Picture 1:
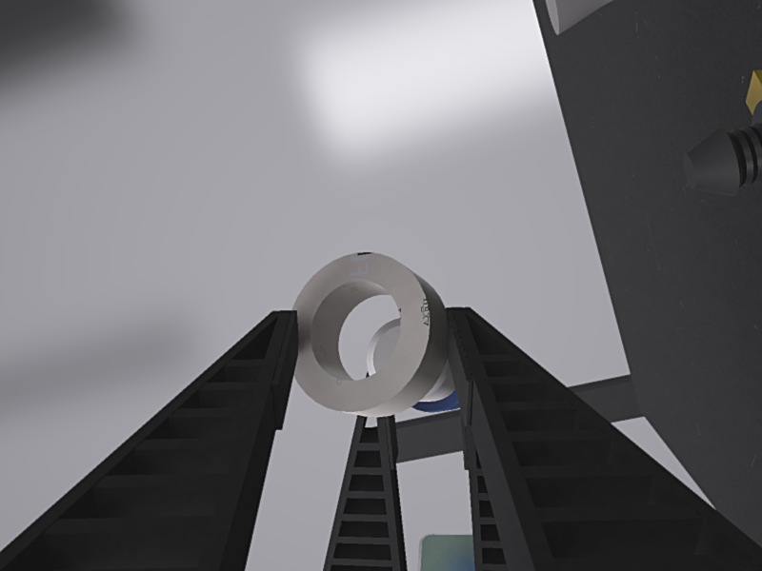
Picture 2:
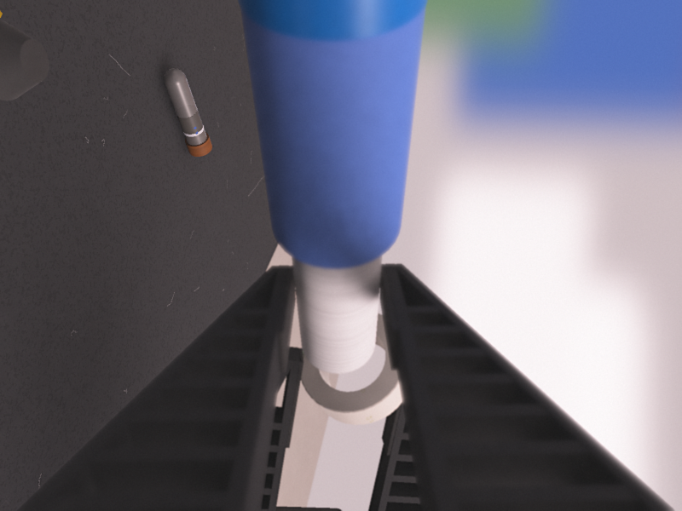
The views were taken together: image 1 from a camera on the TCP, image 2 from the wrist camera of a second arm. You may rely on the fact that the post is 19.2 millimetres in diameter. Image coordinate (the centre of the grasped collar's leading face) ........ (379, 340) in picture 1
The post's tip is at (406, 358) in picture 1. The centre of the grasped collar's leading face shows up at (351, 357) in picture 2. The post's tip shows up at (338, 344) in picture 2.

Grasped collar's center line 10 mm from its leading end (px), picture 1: (356, 330)
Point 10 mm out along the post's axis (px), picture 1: (398, 355)
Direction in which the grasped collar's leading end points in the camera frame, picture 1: [0.44, 0.26, 0.86]
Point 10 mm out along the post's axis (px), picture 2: (338, 363)
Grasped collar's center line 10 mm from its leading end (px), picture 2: (359, 370)
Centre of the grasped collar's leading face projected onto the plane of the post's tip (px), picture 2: (351, 334)
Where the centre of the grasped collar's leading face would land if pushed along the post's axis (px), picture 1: (390, 345)
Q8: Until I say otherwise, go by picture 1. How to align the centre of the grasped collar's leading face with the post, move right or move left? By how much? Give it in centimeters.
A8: 0.36 cm right
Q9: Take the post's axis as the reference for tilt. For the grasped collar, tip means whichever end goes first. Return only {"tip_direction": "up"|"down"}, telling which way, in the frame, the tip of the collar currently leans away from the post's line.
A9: {"tip_direction": "down"}
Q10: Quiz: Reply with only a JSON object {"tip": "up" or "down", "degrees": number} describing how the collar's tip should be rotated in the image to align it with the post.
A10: {"tip": "up", "degrees": 6}
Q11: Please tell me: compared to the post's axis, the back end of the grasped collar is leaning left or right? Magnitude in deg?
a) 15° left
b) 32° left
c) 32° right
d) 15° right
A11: a
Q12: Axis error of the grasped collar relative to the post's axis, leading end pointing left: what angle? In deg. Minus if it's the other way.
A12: -15
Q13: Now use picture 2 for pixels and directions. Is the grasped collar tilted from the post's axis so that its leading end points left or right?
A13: Left
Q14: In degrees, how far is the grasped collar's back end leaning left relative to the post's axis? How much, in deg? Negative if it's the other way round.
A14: -15
